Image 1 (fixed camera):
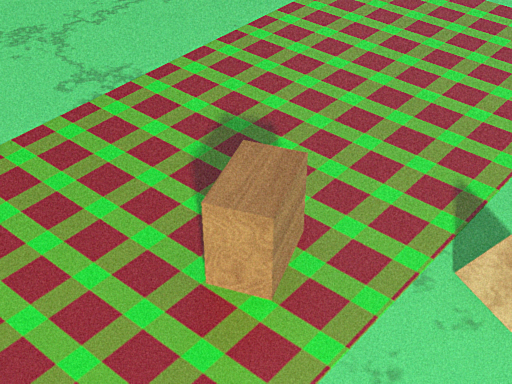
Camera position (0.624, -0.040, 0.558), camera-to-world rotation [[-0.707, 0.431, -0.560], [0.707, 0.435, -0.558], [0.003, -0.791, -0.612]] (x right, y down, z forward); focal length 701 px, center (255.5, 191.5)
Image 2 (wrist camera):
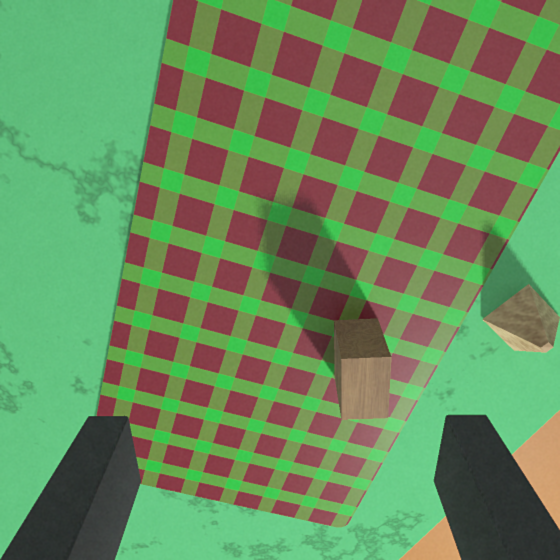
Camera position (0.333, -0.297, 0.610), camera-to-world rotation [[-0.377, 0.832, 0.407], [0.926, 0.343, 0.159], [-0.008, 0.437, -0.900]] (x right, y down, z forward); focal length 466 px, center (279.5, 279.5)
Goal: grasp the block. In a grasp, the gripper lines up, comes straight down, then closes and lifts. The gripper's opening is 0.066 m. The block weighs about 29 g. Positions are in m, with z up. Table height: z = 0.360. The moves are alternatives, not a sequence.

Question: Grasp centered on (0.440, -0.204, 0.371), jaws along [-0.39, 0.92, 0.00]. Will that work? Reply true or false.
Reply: false

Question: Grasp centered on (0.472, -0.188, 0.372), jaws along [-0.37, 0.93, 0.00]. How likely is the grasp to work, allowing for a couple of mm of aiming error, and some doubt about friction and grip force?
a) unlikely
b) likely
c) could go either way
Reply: b

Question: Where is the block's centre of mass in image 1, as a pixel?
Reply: (257, 218)

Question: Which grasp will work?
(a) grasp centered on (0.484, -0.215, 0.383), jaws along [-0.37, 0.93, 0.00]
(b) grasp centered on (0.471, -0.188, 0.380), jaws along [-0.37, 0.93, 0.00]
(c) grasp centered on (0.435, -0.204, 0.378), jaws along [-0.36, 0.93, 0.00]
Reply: (b)
